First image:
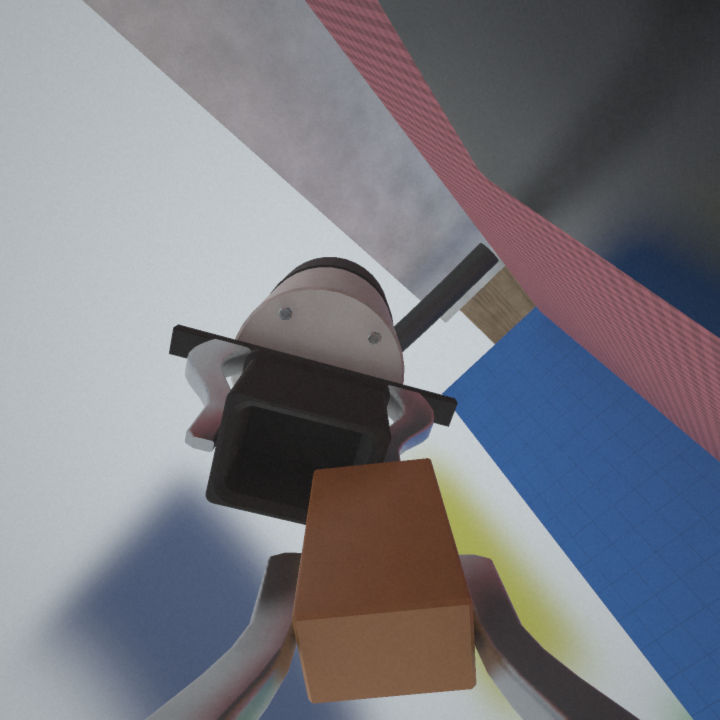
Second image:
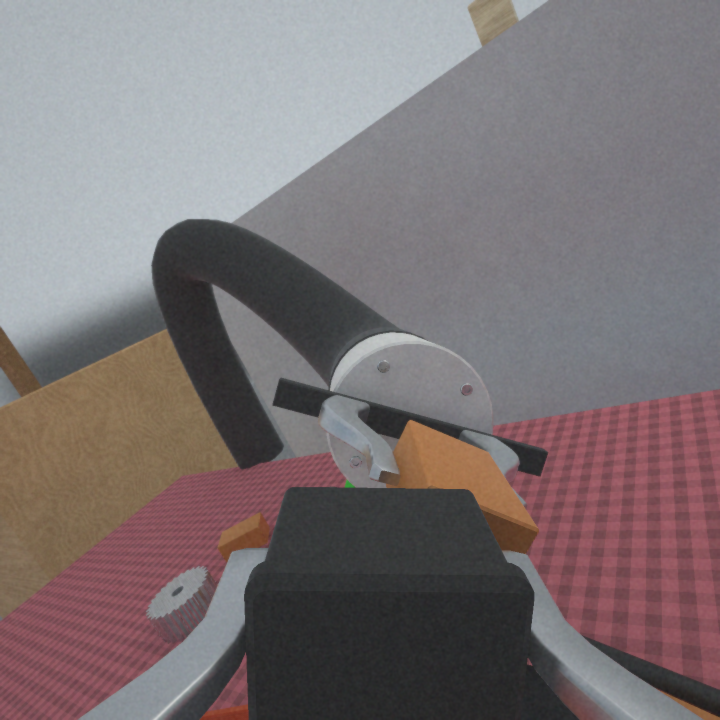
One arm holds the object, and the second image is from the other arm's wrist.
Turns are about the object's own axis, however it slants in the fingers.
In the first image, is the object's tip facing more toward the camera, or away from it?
away

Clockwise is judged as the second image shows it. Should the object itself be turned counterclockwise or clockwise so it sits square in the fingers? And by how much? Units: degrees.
counterclockwise, 8 deg
